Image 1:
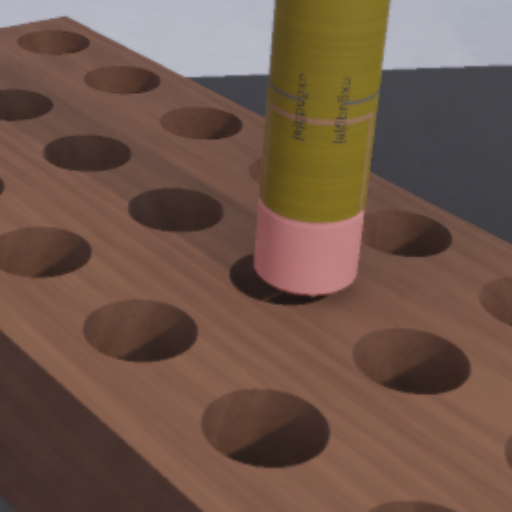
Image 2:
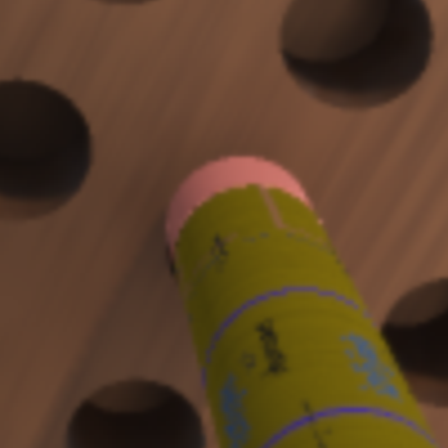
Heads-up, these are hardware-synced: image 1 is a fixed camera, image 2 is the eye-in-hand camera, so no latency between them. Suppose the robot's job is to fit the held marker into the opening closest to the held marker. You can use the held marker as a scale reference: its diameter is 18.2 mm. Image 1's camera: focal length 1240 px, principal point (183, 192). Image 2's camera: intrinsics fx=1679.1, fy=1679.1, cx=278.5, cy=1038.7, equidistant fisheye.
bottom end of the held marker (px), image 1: (304, 271)
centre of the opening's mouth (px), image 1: (282, 277)
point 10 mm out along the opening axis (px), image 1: (286, 228)
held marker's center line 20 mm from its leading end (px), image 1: (314, 170)
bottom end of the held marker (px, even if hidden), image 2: (238, 222)
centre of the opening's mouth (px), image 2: (240, 245)
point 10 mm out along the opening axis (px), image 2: (246, 269)
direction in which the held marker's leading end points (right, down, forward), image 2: [-0.13, -0.69, 0.71]
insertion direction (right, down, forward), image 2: [-0.10, -0.70, 0.71]
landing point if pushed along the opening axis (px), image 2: (236, 217)
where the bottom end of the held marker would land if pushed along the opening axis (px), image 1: (303, 281)

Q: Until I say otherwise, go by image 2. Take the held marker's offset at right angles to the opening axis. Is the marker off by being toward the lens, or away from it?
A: Toward the lens, 4 mm.

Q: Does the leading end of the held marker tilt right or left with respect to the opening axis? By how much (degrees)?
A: 1° left
